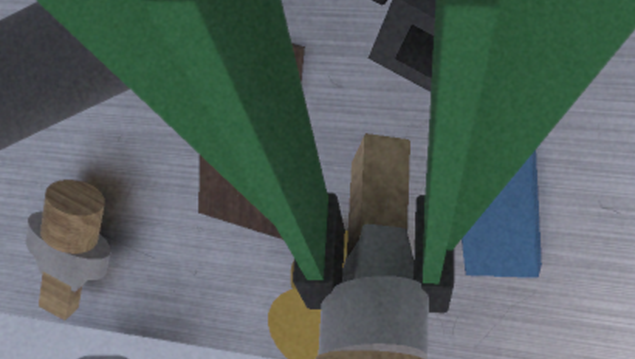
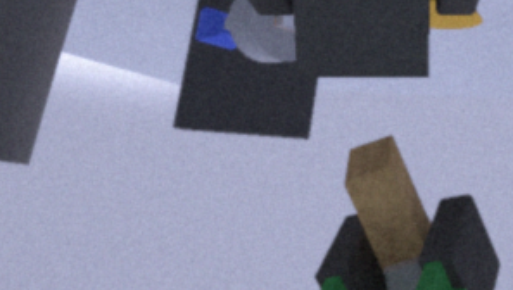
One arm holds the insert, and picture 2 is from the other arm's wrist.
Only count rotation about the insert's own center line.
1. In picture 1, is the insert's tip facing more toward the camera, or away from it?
away
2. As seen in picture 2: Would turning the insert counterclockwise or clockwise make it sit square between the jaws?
clockwise
